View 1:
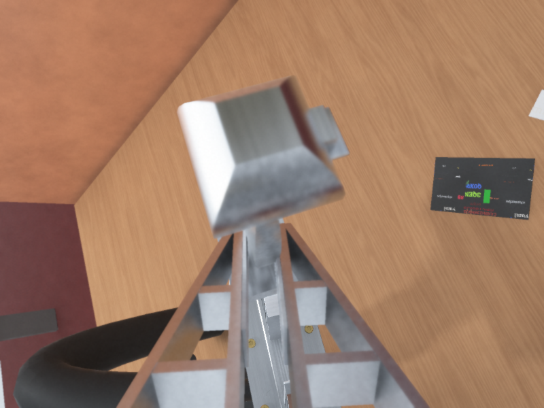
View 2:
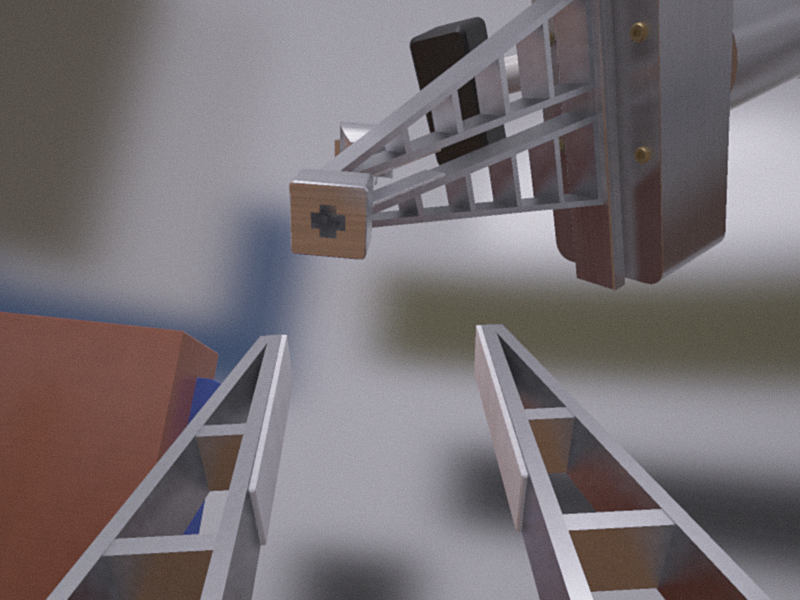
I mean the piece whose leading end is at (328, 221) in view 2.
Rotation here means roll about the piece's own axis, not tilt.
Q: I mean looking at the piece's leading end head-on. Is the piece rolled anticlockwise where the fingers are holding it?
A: no
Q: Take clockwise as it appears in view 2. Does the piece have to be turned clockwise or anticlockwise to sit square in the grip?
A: anticlockwise
